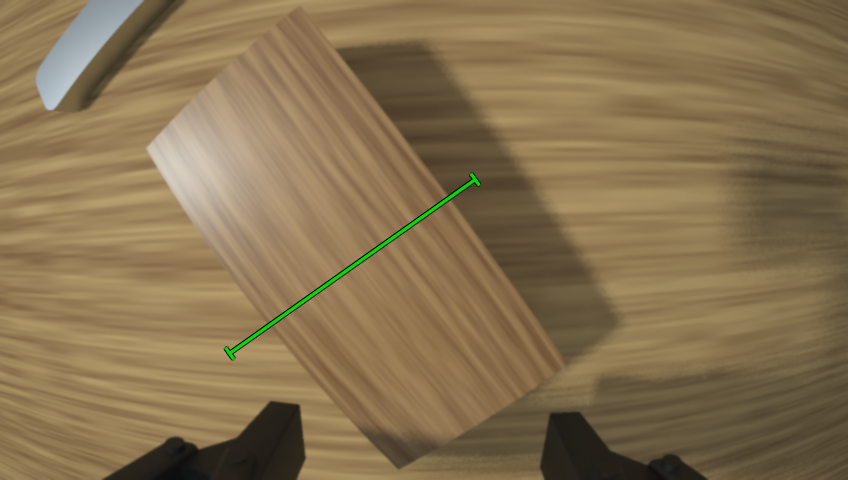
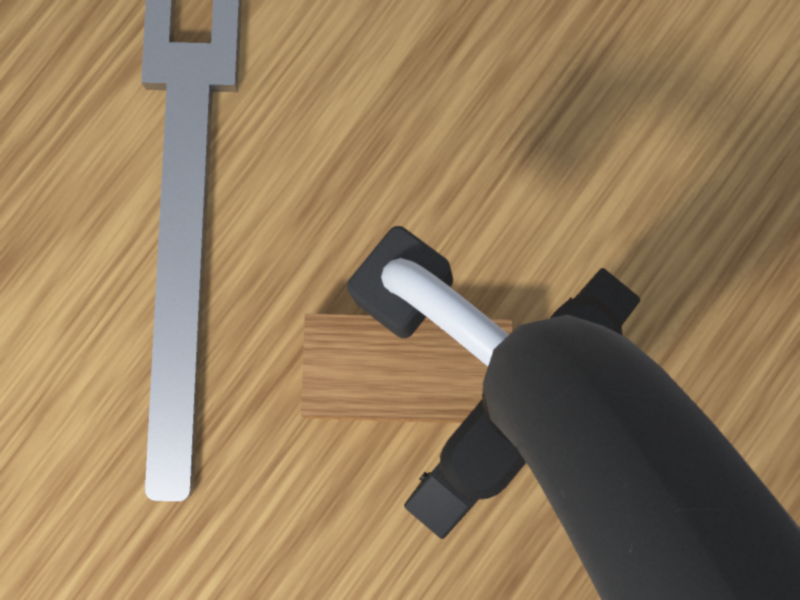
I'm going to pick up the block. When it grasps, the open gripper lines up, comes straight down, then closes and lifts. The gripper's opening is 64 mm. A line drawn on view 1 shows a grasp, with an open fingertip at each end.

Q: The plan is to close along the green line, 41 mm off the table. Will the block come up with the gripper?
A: No
